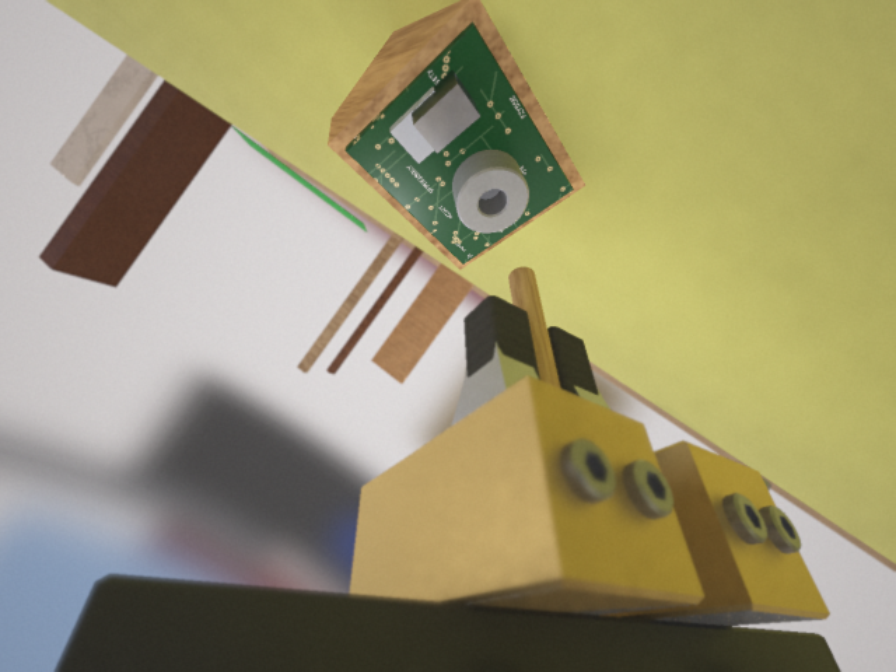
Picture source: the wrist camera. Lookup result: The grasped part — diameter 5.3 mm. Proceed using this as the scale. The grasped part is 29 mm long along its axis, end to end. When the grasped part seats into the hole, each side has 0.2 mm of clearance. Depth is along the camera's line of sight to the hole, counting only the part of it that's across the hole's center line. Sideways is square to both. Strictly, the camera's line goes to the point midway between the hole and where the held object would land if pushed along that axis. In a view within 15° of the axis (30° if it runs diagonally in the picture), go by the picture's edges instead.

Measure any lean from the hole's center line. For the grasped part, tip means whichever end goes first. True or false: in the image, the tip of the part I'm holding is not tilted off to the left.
True
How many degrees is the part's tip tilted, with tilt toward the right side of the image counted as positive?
6°
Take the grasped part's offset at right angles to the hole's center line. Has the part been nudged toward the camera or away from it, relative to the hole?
Away from it
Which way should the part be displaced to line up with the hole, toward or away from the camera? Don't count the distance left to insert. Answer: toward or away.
toward
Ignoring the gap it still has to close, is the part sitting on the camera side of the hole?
No
